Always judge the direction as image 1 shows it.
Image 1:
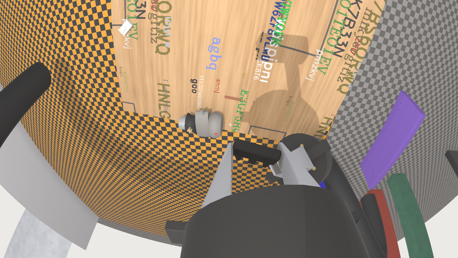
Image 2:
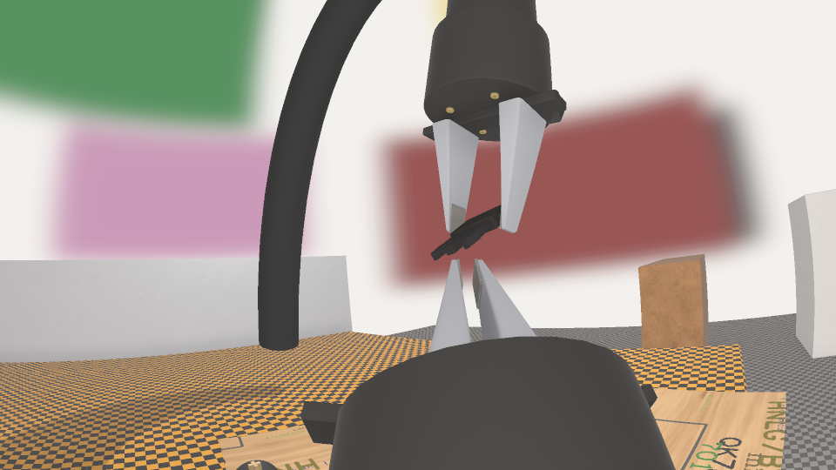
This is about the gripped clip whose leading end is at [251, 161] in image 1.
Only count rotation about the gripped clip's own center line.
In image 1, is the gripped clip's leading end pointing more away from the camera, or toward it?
Away
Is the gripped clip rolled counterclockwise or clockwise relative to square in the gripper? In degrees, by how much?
Clockwise, 16.1 degrees
